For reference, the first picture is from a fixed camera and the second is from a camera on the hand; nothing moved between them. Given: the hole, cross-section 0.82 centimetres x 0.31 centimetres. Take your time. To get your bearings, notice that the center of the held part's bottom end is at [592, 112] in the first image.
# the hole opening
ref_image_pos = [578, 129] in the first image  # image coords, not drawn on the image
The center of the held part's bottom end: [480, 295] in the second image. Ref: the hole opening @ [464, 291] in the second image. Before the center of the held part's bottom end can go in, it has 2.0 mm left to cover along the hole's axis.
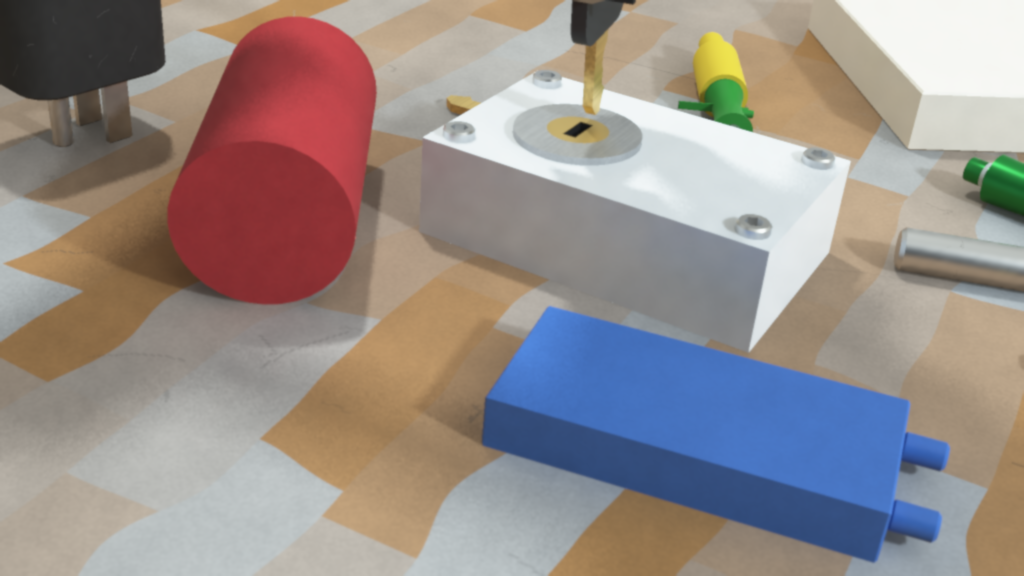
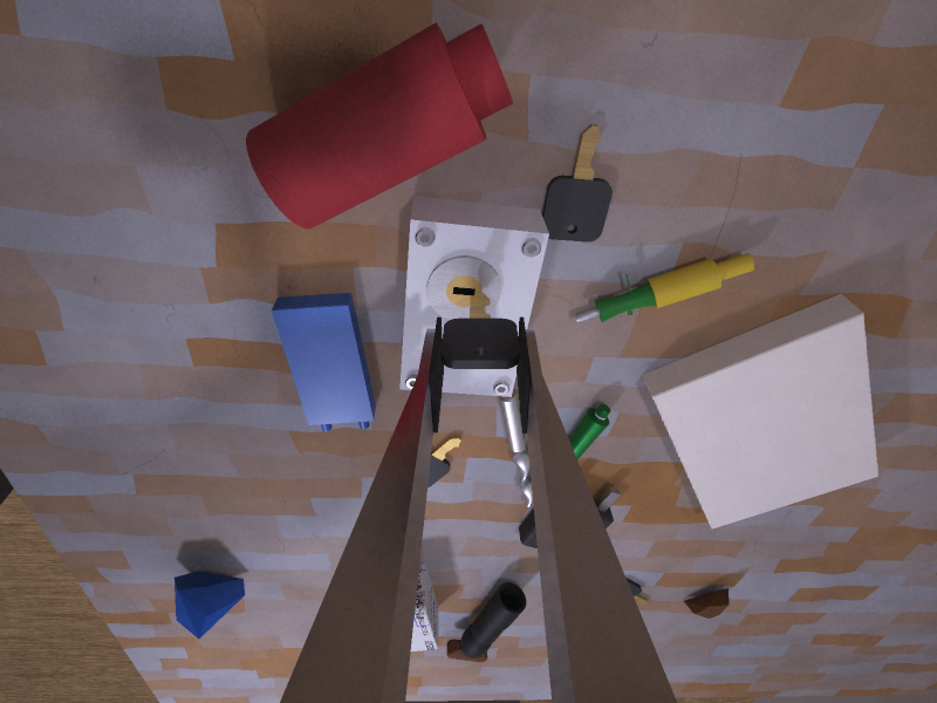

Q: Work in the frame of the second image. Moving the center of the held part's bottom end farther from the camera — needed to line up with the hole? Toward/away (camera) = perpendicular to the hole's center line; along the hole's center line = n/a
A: no
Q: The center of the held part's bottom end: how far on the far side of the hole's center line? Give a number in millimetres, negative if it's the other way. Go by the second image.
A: 1.3
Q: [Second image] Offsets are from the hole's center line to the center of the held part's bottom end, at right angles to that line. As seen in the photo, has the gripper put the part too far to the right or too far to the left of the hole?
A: It has put it too far to the right.
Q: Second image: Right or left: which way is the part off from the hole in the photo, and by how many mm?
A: Right, 5.9 mm
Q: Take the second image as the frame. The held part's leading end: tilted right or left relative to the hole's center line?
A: right
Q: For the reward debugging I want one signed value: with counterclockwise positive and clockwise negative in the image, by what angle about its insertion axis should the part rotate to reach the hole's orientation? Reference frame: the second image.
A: -8°
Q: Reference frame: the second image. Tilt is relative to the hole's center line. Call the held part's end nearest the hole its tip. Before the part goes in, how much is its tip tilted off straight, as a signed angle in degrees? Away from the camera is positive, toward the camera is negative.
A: +2°
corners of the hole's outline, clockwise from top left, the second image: [453, 286], [475, 288], [474, 295], [452, 294]
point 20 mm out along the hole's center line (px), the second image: [466, 321]
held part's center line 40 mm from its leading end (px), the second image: [480, 359]
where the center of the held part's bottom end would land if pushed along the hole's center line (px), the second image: [480, 293]
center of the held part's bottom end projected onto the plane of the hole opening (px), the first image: [591, 120]
